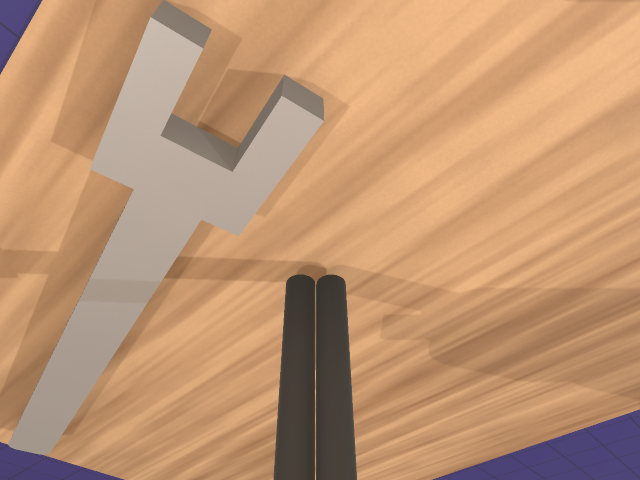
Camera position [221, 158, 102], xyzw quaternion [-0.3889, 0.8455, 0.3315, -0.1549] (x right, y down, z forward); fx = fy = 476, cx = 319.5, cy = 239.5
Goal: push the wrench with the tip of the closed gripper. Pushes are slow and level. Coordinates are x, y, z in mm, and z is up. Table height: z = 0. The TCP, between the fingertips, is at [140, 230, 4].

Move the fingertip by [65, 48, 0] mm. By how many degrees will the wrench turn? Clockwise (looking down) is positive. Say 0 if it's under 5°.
-21

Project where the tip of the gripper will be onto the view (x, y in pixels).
[34, 239]

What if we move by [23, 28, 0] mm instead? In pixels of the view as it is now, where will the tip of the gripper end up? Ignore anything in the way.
[197, 285]

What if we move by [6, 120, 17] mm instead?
[69, 446]

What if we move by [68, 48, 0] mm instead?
[21, 232]

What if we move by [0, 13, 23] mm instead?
[282, 363]
